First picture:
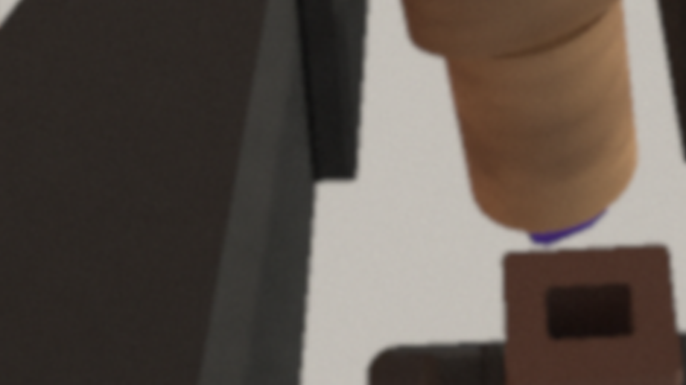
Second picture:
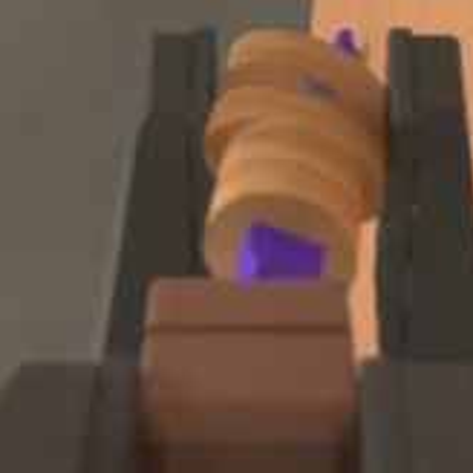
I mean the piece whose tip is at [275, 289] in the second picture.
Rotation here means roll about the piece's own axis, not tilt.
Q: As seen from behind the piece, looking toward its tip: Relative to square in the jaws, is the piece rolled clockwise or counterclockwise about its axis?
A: Counterclockwise
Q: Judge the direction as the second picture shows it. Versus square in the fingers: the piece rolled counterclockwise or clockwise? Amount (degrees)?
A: Clockwise, 20.6°
